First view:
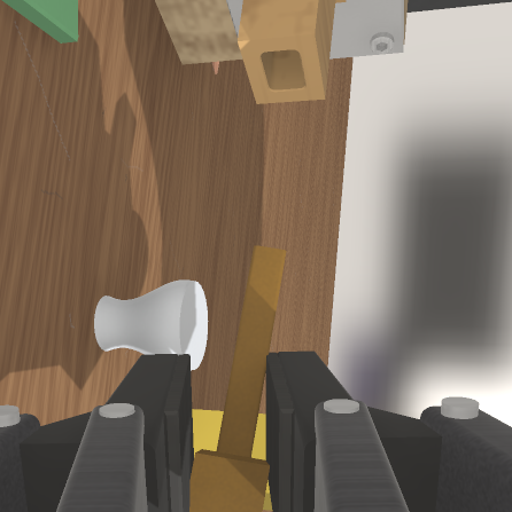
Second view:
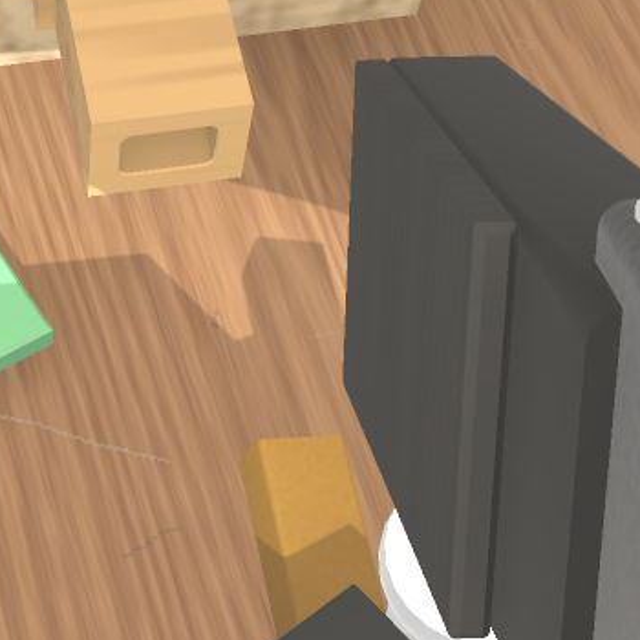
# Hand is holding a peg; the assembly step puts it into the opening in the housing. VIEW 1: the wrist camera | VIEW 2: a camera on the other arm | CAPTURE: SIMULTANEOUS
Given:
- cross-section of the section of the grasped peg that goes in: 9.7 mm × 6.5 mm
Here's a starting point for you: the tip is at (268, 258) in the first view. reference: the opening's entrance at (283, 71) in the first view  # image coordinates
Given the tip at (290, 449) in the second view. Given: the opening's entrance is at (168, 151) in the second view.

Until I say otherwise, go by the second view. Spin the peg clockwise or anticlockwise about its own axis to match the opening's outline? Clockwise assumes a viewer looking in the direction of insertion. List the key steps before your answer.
Across its tip, its midline runs from (247, 451) to (333, 447)
Matched to the opening, that would run from (245, 455) to (336, 443)
So it's rolled about 14° clockwise
So: anticlockwise
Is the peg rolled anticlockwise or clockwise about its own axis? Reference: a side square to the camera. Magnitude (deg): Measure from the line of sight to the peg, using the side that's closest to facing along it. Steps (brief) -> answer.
Across its tip, its midline runs from (247, 451) to (333, 447)
Square to the camera, that would run from (245, 459) to (336, 440)
So it's rolled about 26° clockwise
So: 26° clockwise
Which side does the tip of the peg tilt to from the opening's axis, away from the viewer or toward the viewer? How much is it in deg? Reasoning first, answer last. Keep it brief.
Tip at (290, 449)
10 mm back along its center line: (311, 540)
If it were straight, that would be at (312, 538)
The difference has a component of 1.8 px away from the viewer
At about 3.44 px/mm, that's 1.8 / 3.44 = 0.5 mm
Its rear end leans asin(0.5 / 10) = 3° that way, so its tip points toward the viewer
So: 3° toward
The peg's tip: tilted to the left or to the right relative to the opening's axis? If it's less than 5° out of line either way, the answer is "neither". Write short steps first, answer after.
Tip at (290, 449)
10 mm back along its center line: (311, 540)
If it were straight, that would be at (312, 538)
The difference has a component of 0.9 px to the left
At about 9.91 px/mm, that's 0.9 / 9.91 = 0.1 mm
Its rear end leans asin(0.1 / 10) = 1° that way, so its tip points to the right
So: neither
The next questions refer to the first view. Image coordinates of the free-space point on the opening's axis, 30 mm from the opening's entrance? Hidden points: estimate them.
(267, 204)
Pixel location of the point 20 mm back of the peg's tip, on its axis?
(252, 352)
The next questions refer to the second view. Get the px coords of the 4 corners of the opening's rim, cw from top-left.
(122, 138), (218, 126), (213, 164), (119, 175)
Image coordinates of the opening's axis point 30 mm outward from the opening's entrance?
(220, 384)
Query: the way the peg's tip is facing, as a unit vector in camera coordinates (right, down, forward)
[-0.14, -0.88, 0.46]
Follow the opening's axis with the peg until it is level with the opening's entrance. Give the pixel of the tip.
(217, 144)
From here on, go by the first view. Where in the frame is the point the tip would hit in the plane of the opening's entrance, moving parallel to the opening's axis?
(288, 90)
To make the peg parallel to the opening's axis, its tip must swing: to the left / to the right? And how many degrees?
3° left
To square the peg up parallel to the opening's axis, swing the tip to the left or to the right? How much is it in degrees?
3° left
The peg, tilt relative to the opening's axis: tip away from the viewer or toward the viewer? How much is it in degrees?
1° toward
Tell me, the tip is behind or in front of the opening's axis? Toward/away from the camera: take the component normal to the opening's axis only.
behind
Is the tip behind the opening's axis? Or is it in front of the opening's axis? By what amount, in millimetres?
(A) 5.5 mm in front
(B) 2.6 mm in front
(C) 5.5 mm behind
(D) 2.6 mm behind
C
